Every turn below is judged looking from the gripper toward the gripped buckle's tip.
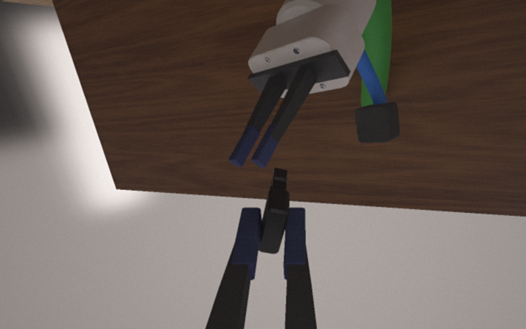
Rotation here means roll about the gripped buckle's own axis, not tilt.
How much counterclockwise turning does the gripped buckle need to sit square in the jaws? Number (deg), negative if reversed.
14
